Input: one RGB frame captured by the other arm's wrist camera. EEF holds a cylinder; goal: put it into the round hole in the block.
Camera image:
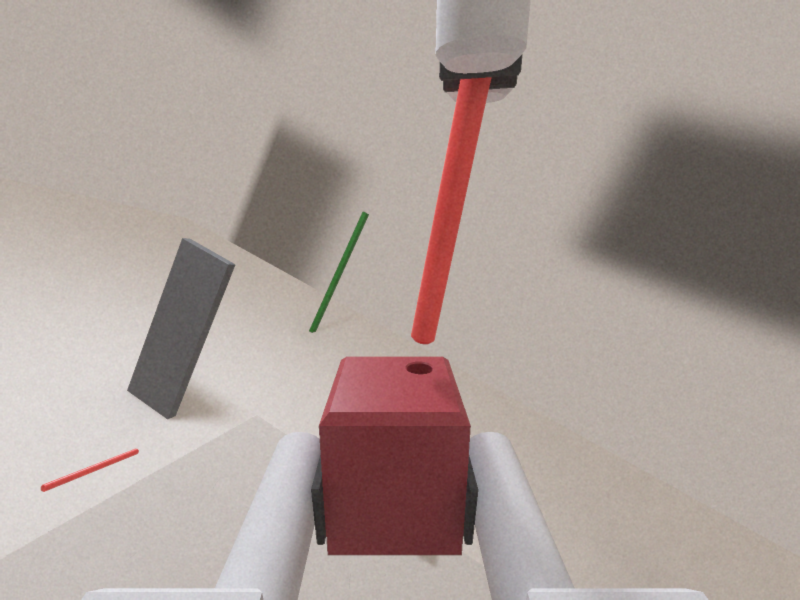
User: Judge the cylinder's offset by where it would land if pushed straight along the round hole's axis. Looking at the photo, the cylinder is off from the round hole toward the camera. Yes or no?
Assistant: No
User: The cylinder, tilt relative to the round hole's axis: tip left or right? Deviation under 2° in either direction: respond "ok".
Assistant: left
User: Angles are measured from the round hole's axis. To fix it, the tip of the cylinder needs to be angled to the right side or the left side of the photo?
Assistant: It needs to be angled to the right side.
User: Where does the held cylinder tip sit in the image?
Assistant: [422, 340]
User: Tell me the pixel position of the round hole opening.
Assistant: [419, 367]
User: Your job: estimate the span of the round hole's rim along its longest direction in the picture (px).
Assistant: 26 px
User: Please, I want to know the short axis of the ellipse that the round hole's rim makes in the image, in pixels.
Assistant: 11 px
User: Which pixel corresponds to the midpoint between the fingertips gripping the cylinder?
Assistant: [479, 83]
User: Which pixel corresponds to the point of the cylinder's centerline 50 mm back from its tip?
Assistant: [469, 109]
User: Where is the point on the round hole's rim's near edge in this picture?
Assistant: [419, 373]
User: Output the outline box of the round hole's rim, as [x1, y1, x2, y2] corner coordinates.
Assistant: [406, 362, 432, 373]
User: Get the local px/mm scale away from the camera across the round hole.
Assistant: 1.9
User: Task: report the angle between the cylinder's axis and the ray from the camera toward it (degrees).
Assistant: 69°
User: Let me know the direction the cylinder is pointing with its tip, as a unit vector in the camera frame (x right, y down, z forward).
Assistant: [-0.17, 0.94, 0.28]
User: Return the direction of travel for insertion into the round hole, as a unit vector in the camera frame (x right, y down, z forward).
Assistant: [0.00, 0.96, 0.28]
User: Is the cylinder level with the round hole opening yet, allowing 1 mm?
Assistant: no
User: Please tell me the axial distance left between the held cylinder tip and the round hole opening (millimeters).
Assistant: 6 mm
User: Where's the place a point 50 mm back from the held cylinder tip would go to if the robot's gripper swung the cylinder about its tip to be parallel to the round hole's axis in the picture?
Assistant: [427, 106]
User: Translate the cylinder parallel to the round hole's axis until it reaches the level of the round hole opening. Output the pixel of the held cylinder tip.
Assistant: [421, 364]
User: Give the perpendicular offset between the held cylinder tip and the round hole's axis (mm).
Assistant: 2 mm
